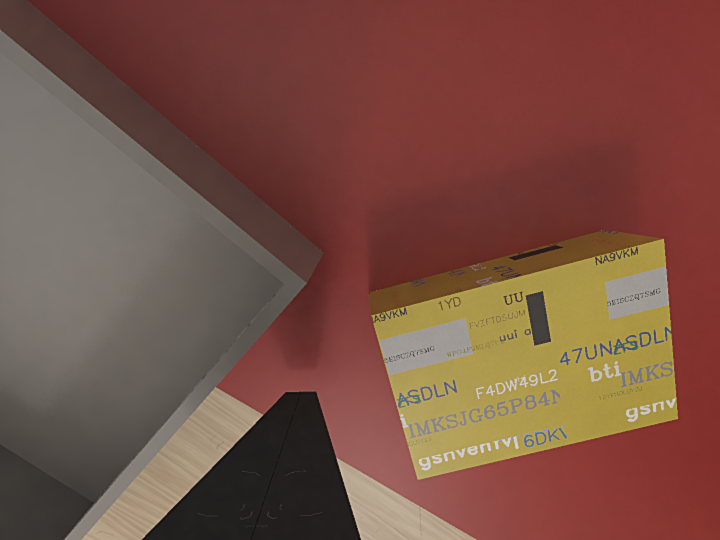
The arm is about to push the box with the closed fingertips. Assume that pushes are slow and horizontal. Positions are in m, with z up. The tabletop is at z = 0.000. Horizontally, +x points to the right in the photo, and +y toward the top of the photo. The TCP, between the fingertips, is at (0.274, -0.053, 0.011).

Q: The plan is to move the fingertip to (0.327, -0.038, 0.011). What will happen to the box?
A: It slides along with almost no turn.

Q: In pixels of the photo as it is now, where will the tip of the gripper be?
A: (440, 366)

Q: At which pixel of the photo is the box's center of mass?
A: (513, 351)

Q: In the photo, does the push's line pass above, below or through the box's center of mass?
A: Through it

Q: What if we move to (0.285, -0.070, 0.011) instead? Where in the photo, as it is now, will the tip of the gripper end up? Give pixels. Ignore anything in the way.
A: (331, 441)

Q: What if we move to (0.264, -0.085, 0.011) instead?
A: (282, 472)

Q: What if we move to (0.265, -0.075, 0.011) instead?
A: (283, 450)
